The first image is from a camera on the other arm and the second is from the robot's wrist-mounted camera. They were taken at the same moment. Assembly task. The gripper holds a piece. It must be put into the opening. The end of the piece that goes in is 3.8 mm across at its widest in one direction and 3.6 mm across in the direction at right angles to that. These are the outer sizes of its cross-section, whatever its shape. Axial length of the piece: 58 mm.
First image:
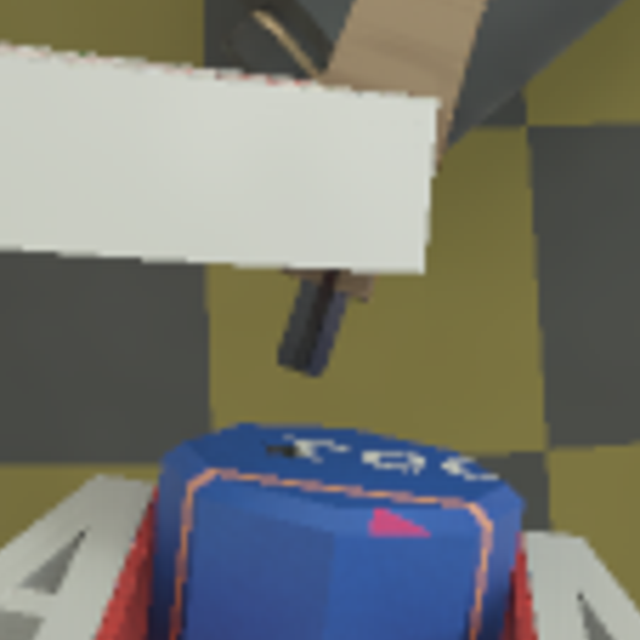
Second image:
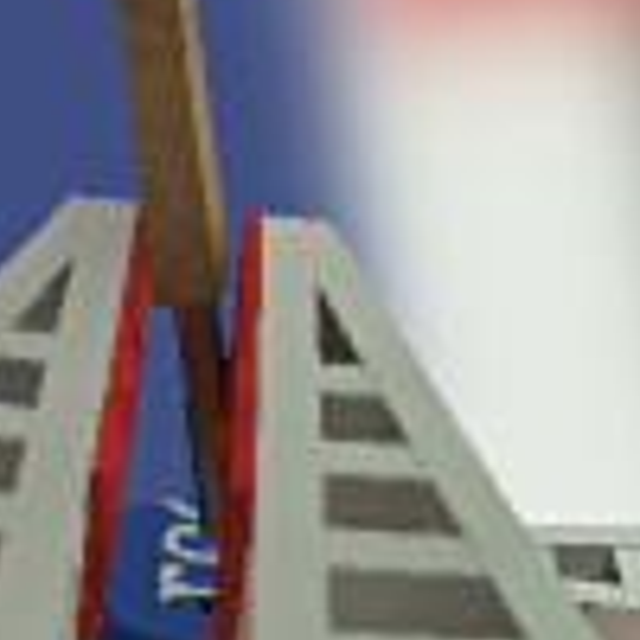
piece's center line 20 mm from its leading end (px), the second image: (189, 253)
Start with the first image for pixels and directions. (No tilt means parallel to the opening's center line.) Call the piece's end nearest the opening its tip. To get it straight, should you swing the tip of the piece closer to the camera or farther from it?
farther
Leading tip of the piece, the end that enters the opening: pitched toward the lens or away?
Toward the lens
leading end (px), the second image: (228, 531)
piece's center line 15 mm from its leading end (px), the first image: (361, 177)
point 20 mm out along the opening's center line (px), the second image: (250, 354)
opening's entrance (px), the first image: (285, 451)
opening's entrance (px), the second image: (219, 603)
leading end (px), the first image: (295, 371)
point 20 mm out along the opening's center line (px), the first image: (319, 181)
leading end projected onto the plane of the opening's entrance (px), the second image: (219, 603)
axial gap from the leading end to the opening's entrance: 6.1 mm
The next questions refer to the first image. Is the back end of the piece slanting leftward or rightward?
It slants rightward.
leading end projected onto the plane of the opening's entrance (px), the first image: (285, 451)
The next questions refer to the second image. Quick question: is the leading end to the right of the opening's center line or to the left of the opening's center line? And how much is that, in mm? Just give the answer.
0.0 mm
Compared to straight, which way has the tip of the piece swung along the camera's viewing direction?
Toward the camera
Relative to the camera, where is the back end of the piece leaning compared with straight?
Away from the camera
